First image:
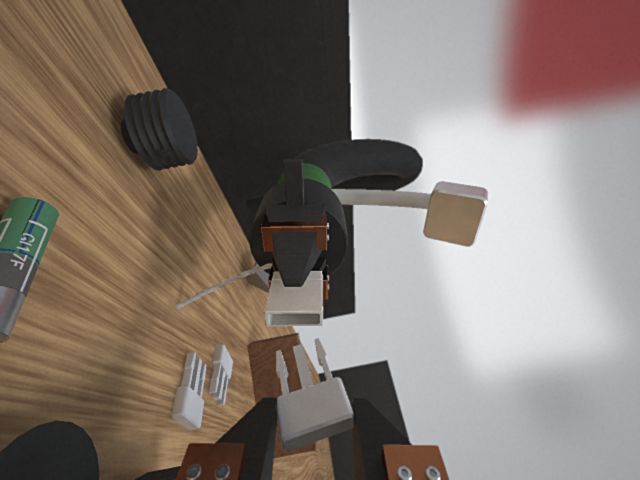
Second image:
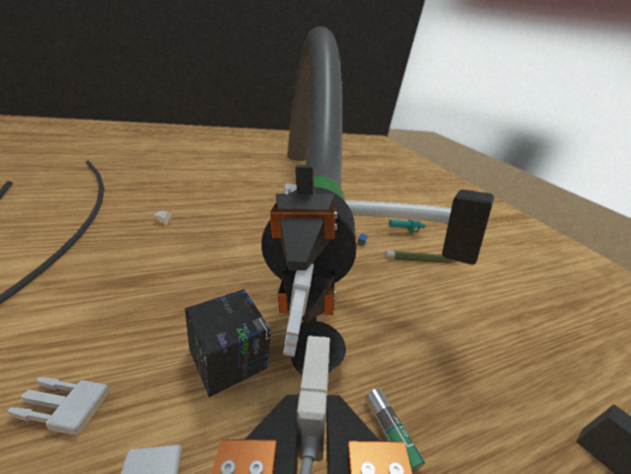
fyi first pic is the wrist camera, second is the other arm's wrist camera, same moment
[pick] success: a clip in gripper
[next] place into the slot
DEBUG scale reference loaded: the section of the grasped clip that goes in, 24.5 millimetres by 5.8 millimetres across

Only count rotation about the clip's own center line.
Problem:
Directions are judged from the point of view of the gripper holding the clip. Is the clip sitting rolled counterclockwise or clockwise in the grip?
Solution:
counterclockwise
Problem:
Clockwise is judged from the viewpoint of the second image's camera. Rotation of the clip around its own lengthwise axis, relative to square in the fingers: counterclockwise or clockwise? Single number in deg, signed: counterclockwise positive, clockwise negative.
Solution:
-11
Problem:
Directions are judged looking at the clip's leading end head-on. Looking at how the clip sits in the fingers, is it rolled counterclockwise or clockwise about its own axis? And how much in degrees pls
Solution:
clockwise, 11°
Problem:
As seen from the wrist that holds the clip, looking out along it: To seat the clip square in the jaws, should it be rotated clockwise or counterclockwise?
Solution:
clockwise
